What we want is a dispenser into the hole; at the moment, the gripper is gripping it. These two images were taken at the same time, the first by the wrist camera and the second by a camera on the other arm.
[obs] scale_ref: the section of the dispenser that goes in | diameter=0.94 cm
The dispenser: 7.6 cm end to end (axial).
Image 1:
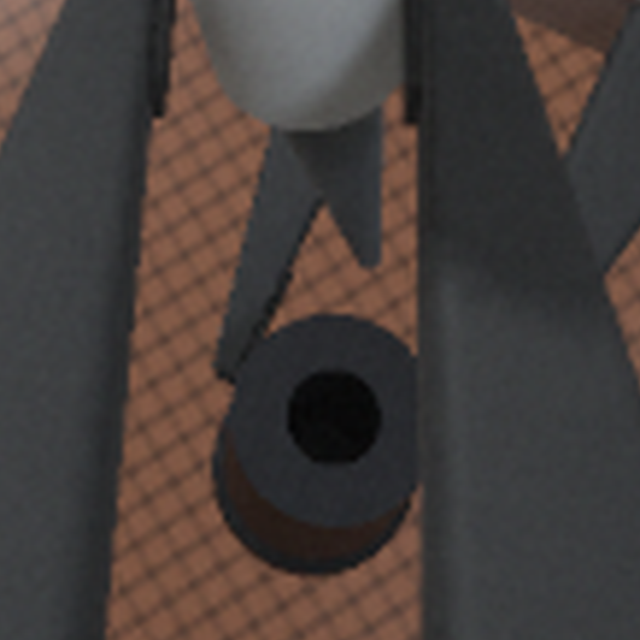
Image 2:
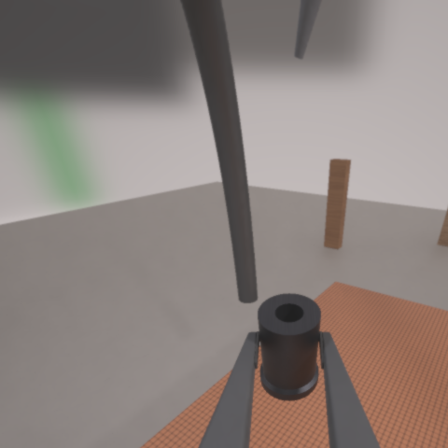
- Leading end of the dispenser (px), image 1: (369, 259)
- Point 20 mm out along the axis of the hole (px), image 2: (289, 265)

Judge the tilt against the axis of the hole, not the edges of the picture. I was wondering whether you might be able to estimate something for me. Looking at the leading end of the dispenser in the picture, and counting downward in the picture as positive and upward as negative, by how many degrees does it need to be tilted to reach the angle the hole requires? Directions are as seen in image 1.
-11°

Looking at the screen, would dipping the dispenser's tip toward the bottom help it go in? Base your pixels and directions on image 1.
No
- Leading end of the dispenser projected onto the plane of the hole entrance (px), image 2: (294, 310)
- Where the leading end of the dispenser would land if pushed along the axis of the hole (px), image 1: (315, 417)
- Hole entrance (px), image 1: (334, 417)
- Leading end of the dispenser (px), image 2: (298, 57)
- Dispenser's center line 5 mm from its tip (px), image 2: (305, 24)

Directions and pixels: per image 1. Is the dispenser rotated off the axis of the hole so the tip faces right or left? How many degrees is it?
11 degrees right

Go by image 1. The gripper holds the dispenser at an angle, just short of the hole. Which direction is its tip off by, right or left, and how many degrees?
Right, 11 degrees
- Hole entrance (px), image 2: (289, 312)
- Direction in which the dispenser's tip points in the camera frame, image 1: [0.15, 0.57, 0.81]
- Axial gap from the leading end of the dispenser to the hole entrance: 69 mm
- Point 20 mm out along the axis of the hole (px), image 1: (347, 382)
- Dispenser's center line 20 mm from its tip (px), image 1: (336, 133)

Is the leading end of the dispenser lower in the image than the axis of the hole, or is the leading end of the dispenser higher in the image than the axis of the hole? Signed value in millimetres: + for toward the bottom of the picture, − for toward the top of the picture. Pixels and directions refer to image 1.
0

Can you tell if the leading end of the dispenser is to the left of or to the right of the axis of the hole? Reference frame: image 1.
Left

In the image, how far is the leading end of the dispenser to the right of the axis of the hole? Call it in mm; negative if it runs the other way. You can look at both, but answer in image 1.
-2
